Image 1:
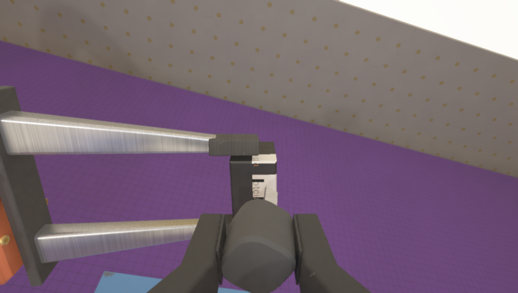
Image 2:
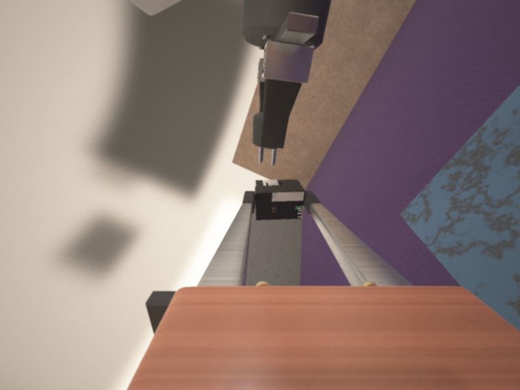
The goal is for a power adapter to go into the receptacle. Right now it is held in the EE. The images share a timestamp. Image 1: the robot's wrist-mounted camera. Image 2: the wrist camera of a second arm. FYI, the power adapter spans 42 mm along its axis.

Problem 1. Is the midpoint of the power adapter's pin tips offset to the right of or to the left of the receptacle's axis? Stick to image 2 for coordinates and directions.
Left
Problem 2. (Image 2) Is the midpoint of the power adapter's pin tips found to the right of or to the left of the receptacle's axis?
Left
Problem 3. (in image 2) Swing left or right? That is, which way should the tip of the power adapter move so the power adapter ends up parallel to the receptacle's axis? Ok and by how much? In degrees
Right, 2°
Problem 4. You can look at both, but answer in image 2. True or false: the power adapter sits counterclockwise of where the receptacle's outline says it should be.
False.
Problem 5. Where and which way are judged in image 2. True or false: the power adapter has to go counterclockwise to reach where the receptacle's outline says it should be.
True.
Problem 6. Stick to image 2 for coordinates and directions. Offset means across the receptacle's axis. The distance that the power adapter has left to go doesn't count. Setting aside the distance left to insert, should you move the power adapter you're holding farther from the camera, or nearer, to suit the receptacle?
Nearer
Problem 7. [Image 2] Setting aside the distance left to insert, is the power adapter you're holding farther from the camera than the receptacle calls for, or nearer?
Farther
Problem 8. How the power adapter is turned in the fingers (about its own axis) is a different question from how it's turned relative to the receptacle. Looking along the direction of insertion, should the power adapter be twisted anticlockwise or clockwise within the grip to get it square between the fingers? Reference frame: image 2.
anticlockwise
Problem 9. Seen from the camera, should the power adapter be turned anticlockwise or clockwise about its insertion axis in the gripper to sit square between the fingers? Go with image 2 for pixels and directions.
Anticlockwise
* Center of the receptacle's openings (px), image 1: (258, 190)
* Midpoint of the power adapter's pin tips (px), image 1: (264, 198)
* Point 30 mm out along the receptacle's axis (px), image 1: (257, 224)
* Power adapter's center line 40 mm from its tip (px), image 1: (256, 264)
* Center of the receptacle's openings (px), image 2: (273, 183)
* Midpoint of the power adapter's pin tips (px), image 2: (266, 163)
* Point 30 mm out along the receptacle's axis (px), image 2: (275, 153)
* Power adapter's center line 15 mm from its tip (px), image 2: (267, 148)
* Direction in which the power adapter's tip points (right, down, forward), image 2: [-0.05, 0.83, 0.56]
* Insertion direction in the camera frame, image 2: [-0.01, 0.87, 0.48]
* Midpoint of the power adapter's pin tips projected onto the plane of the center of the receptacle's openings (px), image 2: (266, 182)
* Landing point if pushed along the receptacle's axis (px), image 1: (263, 179)
